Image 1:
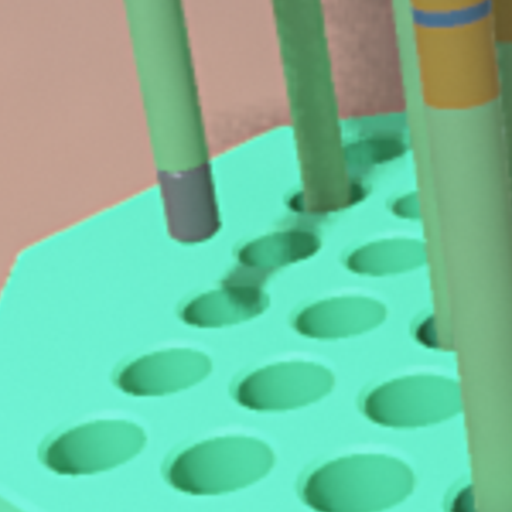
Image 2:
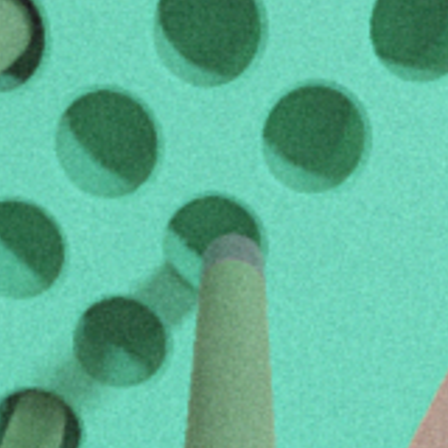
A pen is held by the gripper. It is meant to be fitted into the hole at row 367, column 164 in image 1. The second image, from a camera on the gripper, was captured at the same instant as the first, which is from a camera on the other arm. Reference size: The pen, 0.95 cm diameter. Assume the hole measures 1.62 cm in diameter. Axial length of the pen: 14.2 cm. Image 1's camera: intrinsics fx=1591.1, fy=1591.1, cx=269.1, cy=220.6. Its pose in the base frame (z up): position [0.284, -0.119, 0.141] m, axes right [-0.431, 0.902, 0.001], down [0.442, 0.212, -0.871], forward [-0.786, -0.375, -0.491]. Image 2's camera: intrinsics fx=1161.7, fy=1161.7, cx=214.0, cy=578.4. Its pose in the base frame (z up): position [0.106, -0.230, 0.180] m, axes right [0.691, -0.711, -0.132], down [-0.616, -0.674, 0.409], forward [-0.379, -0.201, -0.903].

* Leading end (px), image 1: (195, 234)
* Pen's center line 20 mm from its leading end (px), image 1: (176, 129)
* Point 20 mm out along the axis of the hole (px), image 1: (141, 262)
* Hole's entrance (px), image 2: (313, 142)
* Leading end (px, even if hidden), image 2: (233, 264)
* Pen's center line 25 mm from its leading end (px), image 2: (232, 319)
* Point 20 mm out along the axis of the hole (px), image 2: (323, 170)
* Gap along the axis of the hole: 16 mm
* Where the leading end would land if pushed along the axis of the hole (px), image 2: (232, 236)
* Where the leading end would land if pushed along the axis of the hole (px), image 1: (211, 311)
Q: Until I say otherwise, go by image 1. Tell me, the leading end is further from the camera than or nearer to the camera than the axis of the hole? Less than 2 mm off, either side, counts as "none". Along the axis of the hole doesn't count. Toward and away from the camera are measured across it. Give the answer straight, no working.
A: Further
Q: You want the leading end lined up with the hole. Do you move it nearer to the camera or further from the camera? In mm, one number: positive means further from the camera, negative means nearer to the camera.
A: -16
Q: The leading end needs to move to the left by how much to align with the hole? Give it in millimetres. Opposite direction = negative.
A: 10
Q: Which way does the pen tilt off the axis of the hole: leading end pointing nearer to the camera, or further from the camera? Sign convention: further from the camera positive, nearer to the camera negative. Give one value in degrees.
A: 0
